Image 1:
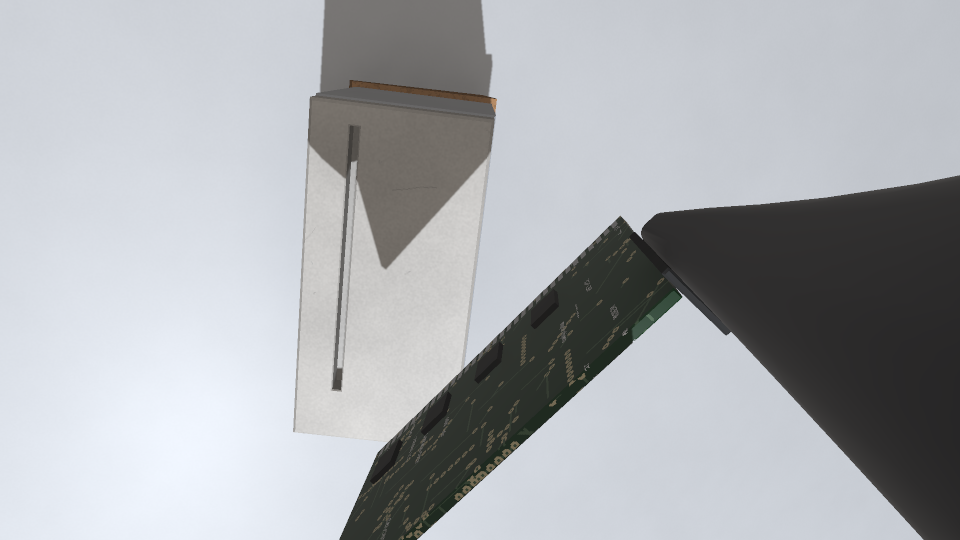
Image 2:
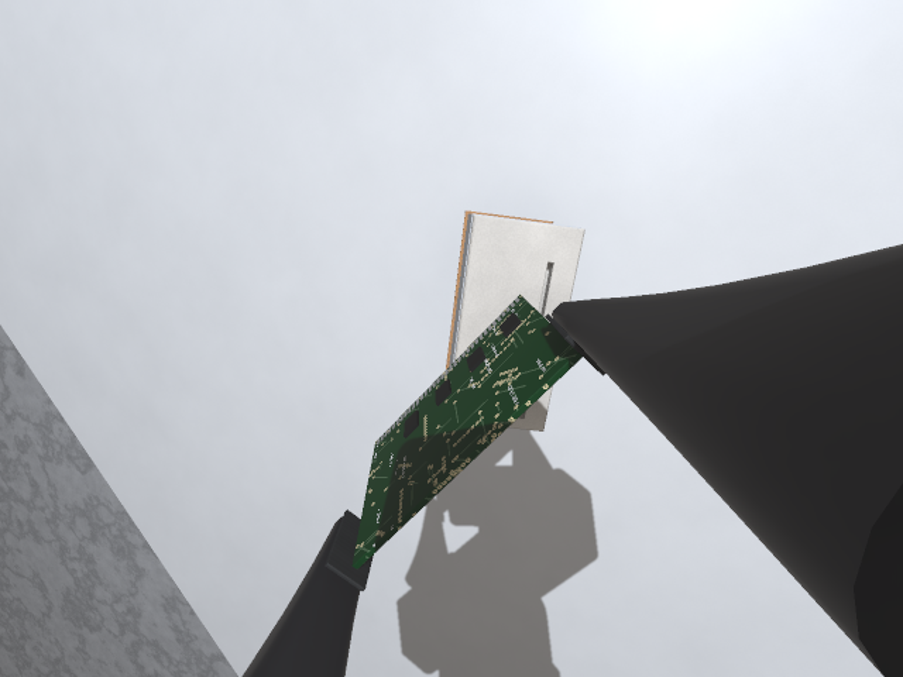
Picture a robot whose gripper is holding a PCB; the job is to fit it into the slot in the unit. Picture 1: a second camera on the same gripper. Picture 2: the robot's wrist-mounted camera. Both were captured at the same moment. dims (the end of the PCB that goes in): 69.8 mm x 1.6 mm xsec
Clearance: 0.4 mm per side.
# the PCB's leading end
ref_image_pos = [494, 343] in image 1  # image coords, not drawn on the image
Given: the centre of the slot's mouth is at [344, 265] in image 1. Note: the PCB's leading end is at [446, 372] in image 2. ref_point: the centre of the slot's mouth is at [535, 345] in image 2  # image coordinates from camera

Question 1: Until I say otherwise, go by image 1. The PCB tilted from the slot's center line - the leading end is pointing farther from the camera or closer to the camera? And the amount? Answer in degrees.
Farther, 1 degree
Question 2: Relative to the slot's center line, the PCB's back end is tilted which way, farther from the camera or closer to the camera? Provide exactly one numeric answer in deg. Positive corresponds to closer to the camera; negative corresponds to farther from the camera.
+1
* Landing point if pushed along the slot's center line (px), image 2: [448, 336]
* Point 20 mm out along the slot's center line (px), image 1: [328, 290]
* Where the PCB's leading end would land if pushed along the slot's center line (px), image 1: [490, 280]
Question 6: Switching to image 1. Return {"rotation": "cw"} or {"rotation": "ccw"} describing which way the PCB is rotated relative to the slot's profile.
{"rotation": "cw"}
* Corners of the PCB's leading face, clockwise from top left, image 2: [517, 297], [520, 300], [381, 441], [378, 438]
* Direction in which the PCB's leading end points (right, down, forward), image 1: [0.08, -0.24, 0.97]
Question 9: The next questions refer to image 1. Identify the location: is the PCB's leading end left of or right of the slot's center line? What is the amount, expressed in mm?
Right, 36.9 mm
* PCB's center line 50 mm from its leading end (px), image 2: [459, 467]
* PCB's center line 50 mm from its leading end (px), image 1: [472, 479]
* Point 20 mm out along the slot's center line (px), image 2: [545, 361]
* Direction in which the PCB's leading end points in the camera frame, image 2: [-0.08, -0.32, 0.94]
